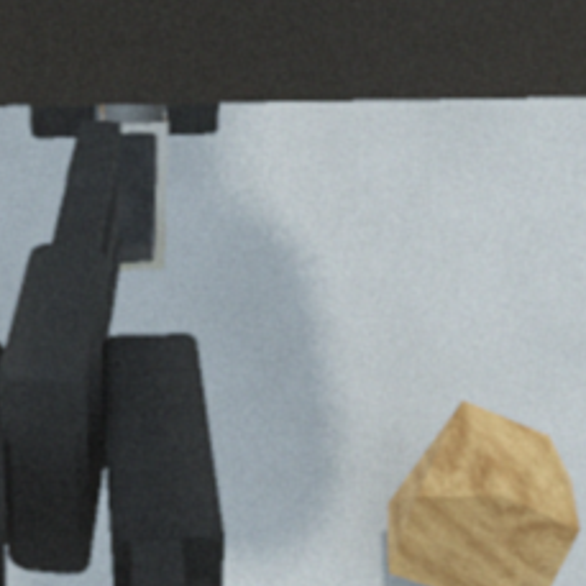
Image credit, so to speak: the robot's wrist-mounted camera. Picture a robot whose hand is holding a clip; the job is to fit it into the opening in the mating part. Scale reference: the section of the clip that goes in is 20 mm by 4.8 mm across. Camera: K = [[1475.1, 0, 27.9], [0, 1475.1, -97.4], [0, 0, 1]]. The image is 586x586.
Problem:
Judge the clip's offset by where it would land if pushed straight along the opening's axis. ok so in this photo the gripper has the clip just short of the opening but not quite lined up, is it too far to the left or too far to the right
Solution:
too far to the left

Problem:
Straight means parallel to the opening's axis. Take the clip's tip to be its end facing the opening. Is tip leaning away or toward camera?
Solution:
away

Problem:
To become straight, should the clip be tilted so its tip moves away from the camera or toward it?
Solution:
It should be tilted so its tip moves toward the camera.

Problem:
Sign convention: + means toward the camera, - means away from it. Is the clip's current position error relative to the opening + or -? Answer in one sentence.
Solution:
The error is +.

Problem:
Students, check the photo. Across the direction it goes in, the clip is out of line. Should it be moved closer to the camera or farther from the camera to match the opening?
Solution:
Farther

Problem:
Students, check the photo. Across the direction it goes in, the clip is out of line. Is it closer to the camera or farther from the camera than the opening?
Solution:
Closer

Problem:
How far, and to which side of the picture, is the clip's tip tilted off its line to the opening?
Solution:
8° to the right

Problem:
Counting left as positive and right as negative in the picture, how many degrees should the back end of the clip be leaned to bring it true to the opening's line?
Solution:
-8°
